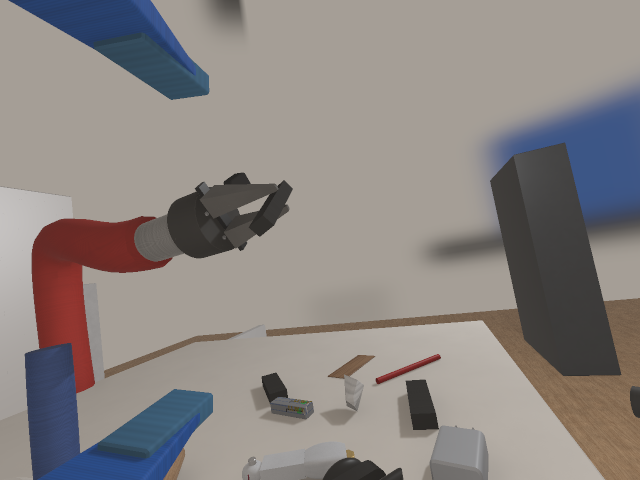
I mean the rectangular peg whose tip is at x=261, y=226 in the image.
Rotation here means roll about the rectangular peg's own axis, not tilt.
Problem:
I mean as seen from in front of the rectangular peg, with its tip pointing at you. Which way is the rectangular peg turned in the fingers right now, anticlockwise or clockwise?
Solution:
Anticlockwise
